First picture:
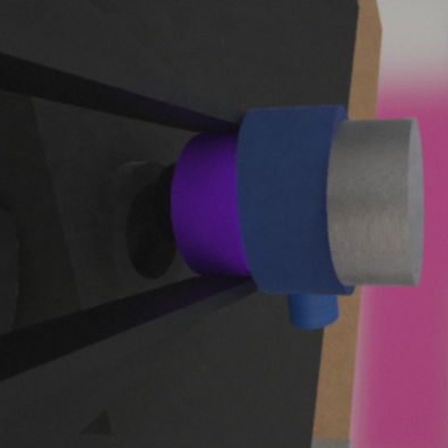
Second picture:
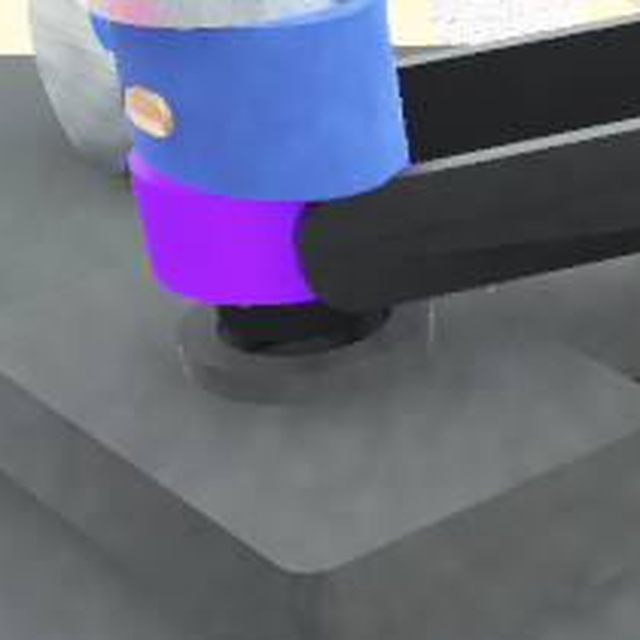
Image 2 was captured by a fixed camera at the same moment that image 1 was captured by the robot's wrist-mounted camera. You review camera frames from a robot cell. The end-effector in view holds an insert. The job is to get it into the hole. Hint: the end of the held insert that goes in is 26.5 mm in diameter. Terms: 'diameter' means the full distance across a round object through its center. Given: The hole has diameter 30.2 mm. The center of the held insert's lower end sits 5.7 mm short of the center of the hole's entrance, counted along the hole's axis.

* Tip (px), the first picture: [175, 204]
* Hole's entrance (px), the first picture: [154, 231]
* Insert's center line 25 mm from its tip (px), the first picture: [249, 203]
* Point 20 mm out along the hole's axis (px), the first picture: [214, 231]
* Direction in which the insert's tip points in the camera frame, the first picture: [-0.98, 0.01, 0.20]
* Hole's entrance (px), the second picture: [304, 317]
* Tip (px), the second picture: [297, 308]
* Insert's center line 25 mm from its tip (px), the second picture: [271, 166]
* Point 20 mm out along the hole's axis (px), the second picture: [285, 207]
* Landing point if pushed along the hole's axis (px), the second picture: [302, 339]
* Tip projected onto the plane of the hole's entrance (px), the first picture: [158, 204]

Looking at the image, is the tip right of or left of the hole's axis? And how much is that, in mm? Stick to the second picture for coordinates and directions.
Left, 1.0 mm

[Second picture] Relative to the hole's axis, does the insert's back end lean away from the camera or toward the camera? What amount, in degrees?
0 deg

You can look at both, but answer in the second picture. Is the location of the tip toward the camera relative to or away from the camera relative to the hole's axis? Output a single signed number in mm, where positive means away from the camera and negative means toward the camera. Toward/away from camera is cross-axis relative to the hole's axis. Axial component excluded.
-8.7

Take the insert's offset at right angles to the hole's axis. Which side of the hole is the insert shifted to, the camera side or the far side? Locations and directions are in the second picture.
The camera side, 8.7 mm.
